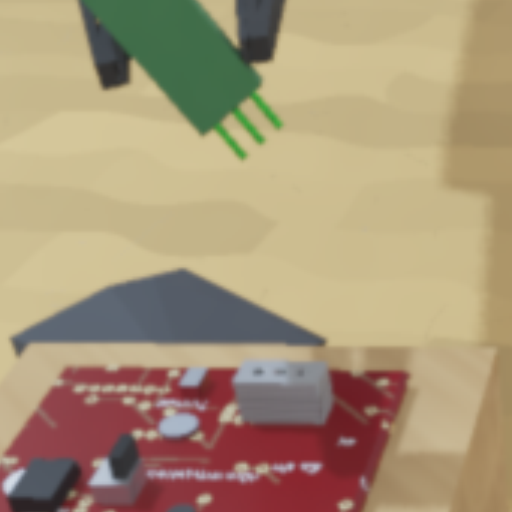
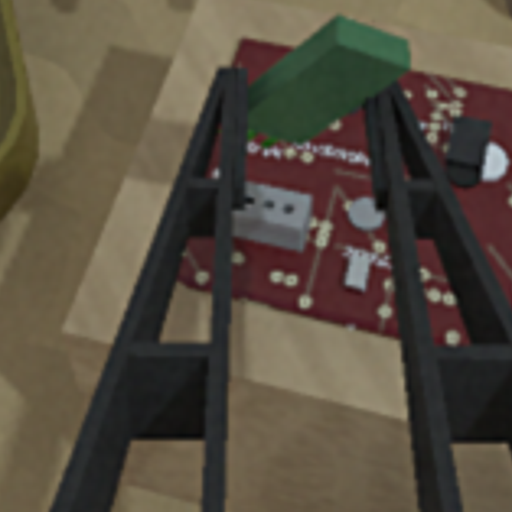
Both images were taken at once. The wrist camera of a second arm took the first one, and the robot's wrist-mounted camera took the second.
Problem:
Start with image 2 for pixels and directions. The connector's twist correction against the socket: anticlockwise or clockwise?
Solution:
The twist correction is clockwise.
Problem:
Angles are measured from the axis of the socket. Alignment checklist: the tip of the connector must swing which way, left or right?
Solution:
right
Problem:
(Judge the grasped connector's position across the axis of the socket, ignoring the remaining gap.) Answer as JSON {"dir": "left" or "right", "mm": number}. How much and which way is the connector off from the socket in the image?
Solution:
{"dir": "left", "mm": 3.1}
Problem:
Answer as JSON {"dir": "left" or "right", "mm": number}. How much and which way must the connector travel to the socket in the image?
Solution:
{"dir": "right", "mm": 3.1}
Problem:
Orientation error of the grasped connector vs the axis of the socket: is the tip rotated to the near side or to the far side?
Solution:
far side
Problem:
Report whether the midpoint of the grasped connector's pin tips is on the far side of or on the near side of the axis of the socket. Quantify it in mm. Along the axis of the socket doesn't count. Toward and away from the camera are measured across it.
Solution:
near side, 9.4 mm
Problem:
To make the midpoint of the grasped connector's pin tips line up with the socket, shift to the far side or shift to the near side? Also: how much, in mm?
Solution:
far side, 9.4 mm
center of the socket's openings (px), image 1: x=280, y=371
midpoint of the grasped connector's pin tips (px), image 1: x=262, y=142
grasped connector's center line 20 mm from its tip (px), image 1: x=167, y=31
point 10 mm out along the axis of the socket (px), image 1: x=269, y=314
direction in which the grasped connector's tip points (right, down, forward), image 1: [0.63, 0.67, 0.39]
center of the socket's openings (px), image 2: x=268, y=203
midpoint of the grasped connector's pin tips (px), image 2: x=245, y=138
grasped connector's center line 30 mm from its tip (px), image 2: x=359, y=53
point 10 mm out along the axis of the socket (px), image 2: x=266, y=170
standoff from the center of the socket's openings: 32.6 mm
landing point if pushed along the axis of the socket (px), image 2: x=253, y=254
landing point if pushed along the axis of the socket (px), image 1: x=295, y=339
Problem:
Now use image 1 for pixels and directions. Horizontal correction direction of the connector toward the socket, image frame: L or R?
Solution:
L
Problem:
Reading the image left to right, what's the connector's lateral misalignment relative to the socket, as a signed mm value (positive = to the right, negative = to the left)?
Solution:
+3.3 mm
